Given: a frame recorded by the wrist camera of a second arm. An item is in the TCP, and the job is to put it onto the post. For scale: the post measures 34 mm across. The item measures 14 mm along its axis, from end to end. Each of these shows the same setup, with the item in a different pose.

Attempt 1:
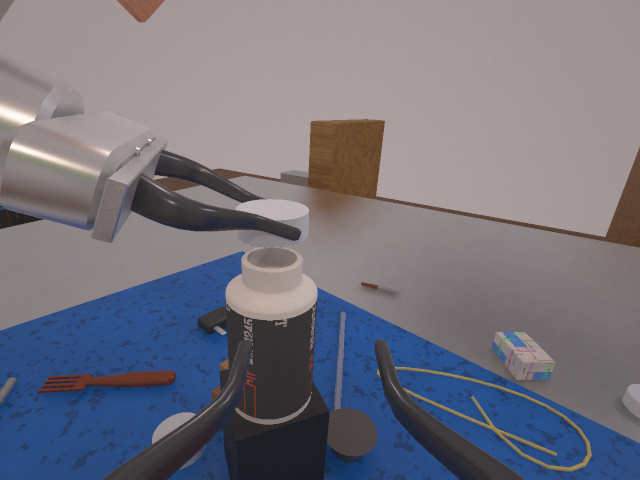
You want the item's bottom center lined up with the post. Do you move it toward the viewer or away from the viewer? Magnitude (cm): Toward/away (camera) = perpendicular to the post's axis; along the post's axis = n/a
0.00 cm

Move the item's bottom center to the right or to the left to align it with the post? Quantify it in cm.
0.00 cm

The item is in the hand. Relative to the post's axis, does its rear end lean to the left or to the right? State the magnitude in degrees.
0 deg

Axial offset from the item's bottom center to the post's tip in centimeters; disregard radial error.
1.40 cm

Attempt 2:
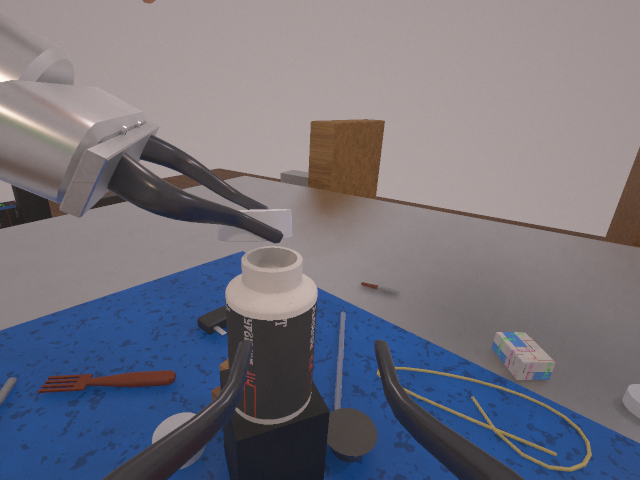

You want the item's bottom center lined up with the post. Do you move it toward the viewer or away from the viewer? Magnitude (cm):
away, 0.47 cm

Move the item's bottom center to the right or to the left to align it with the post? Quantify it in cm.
right, 0.90 cm

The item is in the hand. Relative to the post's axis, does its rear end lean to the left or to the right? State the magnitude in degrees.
left, 2 deg

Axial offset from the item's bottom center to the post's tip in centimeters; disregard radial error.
1.37 cm

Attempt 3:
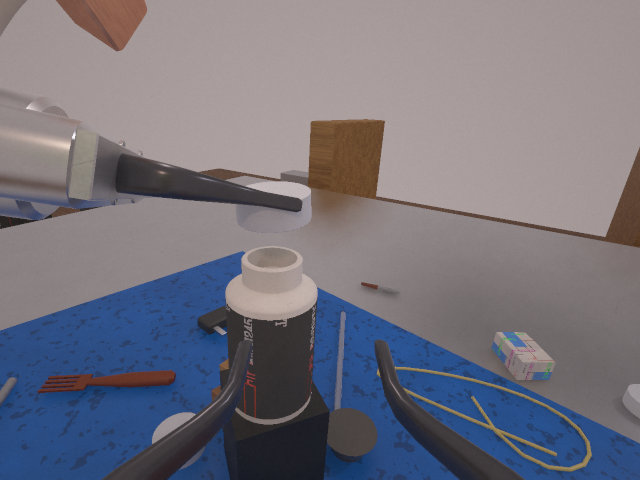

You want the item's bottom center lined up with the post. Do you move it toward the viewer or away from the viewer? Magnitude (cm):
away, 0.42 cm

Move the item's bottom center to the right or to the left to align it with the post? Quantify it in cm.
left, 0.09 cm

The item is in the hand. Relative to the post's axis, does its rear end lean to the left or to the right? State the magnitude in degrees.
left, 4 deg

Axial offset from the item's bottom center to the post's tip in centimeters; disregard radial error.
2.44 cm

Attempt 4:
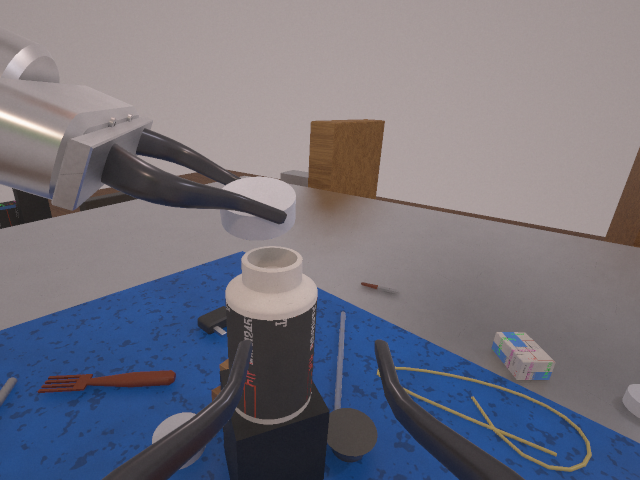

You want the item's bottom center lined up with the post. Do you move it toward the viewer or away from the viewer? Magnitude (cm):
away, 0.12 cm

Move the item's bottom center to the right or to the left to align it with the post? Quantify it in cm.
right, 0.74 cm

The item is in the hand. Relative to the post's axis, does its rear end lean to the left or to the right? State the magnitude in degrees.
left, 2 deg

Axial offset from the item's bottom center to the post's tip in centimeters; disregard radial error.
2.33 cm

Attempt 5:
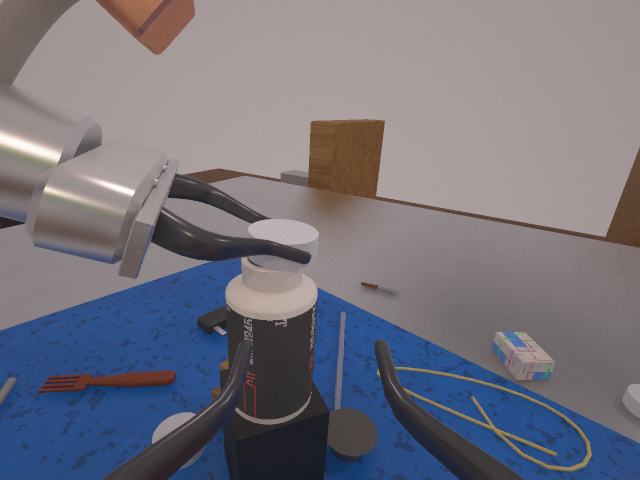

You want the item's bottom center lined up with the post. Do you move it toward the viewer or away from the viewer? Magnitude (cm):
toward, 0.07 cm

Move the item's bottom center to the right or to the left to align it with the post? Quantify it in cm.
left, 0.53 cm

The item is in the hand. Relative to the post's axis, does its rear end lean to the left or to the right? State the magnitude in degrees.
right, 3 deg

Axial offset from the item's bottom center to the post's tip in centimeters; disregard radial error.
0.15 cm

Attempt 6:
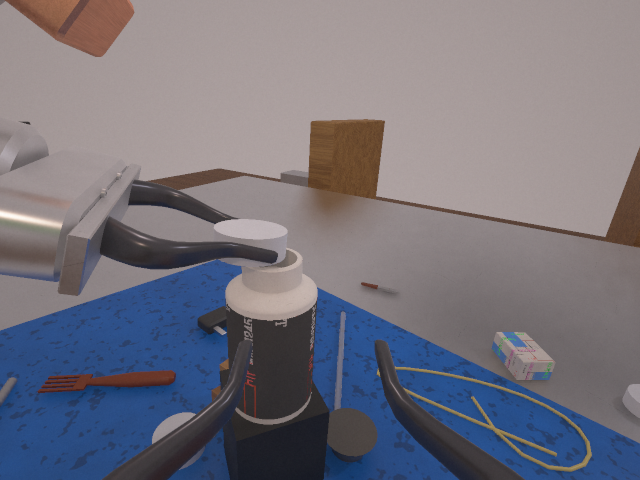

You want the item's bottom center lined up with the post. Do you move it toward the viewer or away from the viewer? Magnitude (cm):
away, 0.28 cm

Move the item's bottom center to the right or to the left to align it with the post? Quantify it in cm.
right, 1.23 cm

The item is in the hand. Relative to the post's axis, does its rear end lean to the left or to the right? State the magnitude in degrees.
right, 4 deg

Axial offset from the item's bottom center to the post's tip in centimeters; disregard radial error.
0.37 cm

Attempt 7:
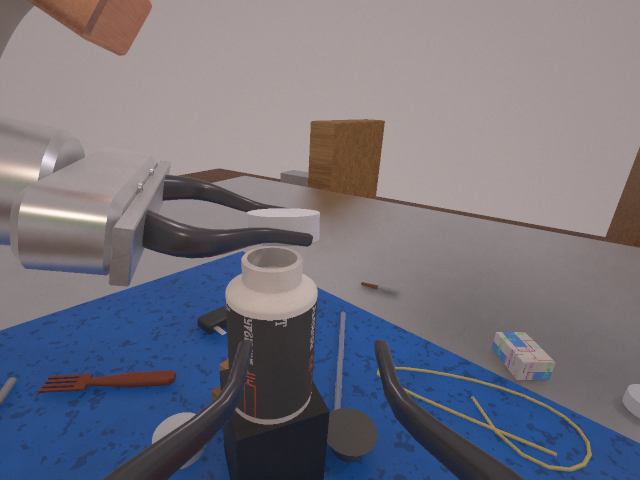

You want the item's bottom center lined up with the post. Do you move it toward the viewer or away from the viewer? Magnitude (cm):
away, 0.29 cm

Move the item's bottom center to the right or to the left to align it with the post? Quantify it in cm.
left, 0.61 cm

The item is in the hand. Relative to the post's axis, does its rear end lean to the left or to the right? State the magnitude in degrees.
left, 2 deg

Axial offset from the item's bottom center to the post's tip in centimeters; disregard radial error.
1.25 cm

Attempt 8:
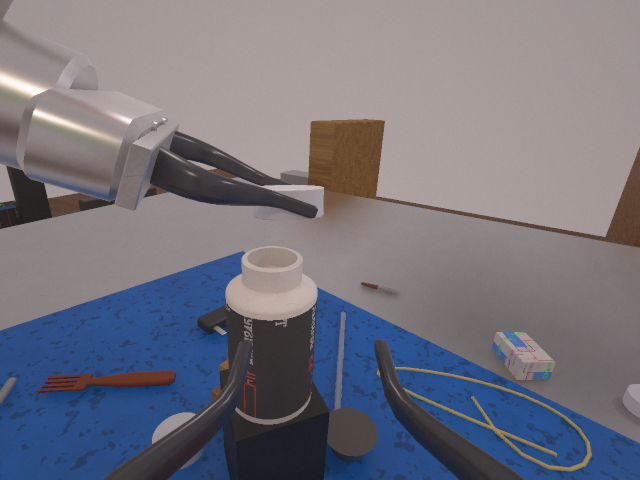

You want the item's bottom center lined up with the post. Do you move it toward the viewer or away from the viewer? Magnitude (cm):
toward, 0.09 cm

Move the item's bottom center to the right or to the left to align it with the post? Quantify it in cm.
left, 0.80 cm

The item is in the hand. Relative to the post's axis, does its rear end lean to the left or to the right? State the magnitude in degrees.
left, 2 deg

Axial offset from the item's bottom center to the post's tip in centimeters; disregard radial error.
2.51 cm
